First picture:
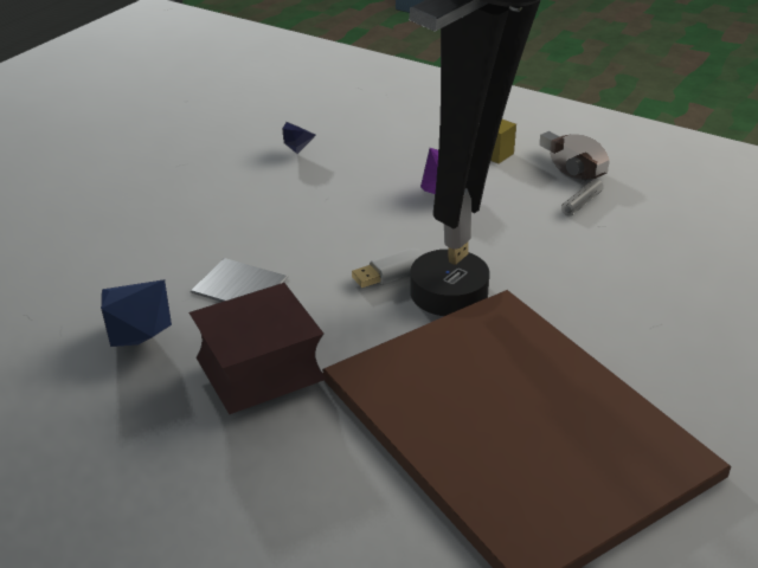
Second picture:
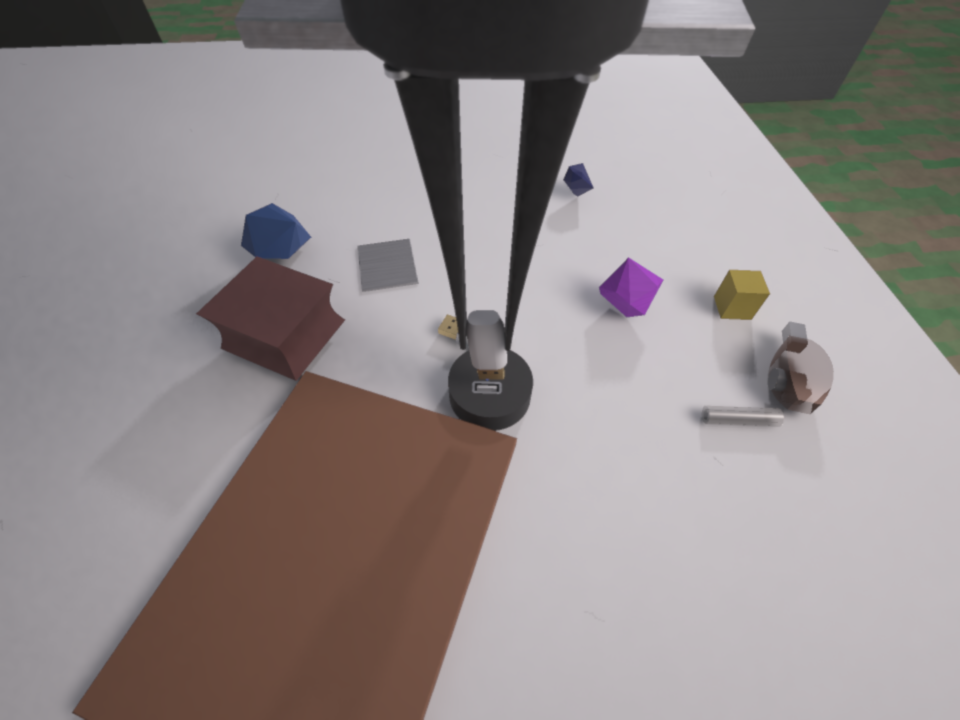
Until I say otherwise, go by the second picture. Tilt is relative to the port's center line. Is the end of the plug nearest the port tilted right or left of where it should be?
right
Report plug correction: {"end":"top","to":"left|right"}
{"end":"top","to":"right"}
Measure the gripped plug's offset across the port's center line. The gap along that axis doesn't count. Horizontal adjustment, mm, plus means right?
-2.1 mm
